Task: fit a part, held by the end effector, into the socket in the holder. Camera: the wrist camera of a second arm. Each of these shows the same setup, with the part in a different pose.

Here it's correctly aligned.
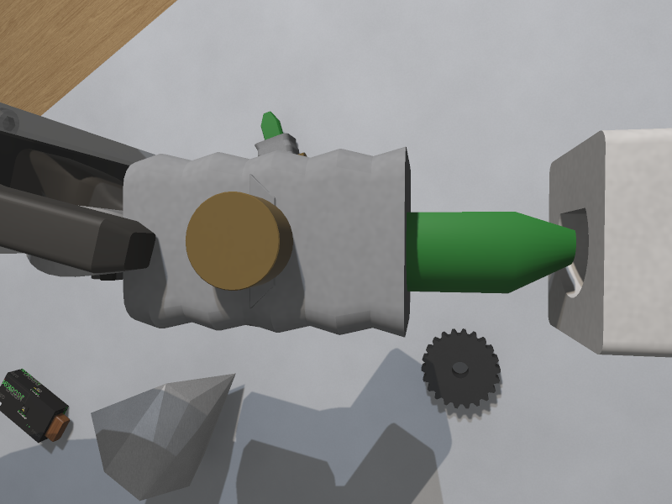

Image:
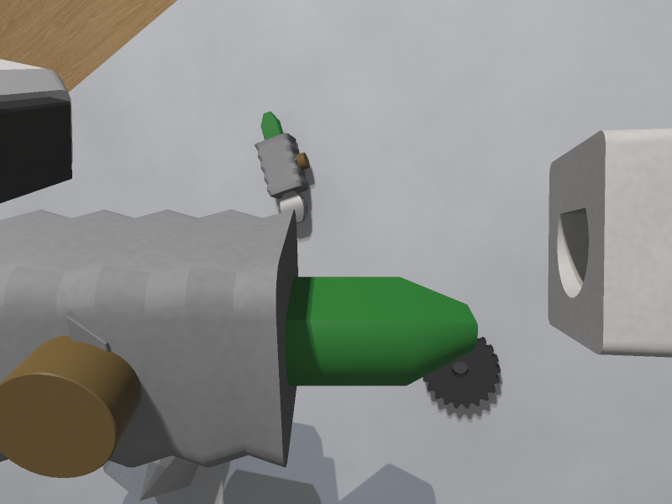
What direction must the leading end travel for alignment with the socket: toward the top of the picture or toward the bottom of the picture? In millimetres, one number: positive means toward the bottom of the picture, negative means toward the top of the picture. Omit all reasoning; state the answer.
-8.7
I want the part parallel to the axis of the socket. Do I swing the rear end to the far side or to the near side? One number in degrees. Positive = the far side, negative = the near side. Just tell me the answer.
9.9
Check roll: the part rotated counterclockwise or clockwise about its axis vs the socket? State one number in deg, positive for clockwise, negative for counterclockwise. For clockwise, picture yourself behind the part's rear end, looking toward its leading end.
20.2
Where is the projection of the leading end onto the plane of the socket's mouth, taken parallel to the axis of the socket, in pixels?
(595, 330)
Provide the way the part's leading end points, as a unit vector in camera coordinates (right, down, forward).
[1.00, 0.00, 0.00]
